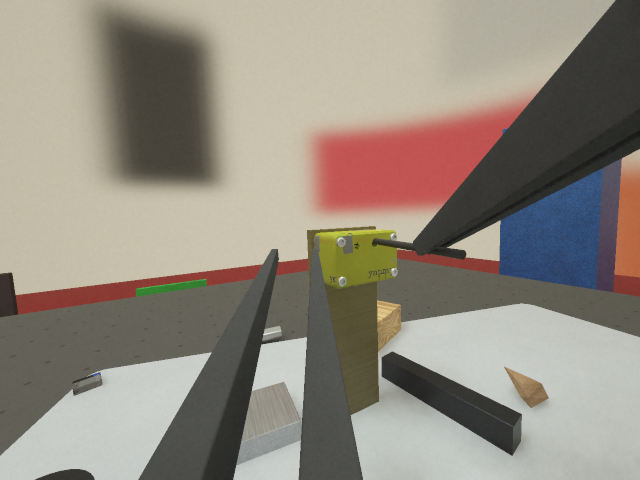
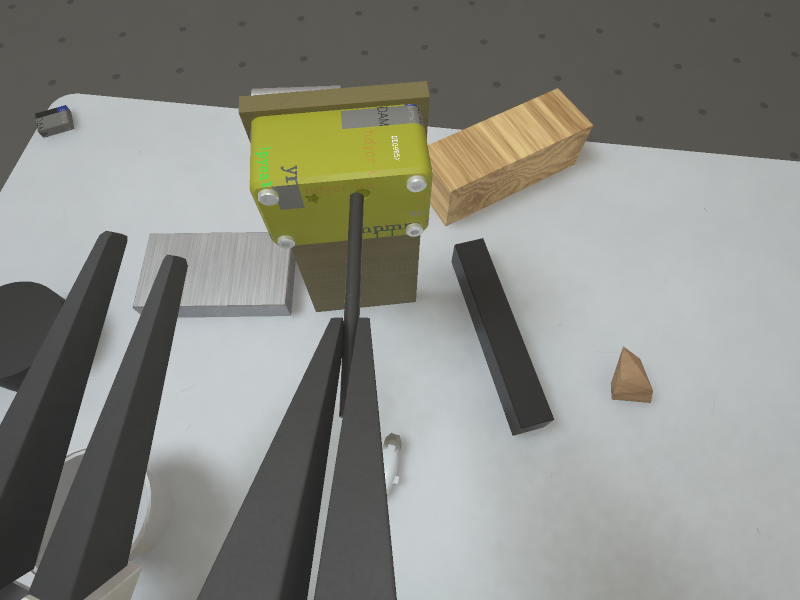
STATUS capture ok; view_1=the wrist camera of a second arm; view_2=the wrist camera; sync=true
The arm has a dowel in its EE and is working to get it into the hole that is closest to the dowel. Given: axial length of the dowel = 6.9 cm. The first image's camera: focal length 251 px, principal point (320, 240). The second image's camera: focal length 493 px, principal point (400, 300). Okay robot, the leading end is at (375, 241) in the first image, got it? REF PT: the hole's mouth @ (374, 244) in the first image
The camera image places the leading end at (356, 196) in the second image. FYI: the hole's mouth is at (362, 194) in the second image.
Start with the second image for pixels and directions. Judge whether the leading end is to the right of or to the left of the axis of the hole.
left

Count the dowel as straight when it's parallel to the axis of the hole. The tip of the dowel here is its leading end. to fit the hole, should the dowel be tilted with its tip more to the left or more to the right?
left

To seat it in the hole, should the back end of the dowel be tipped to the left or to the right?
right

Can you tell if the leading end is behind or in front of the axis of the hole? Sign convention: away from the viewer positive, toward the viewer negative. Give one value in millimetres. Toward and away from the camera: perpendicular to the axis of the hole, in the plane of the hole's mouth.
-3

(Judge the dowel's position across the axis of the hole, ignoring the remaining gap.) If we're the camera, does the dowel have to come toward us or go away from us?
away from us
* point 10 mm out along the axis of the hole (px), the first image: (384, 245)
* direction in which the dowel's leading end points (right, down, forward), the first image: [-0.37, -0.09, 0.92]
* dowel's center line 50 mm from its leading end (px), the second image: (350, 346)
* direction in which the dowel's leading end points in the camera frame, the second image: [0.00, -0.91, 0.40]
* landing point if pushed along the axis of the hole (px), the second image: (356, 189)
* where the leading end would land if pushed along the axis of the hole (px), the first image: (372, 240)

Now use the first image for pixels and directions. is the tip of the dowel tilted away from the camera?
yes

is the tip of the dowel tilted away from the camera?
yes

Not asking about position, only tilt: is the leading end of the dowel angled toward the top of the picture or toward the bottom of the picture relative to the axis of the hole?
up

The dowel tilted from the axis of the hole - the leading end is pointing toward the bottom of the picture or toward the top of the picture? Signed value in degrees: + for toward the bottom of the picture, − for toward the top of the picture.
-2
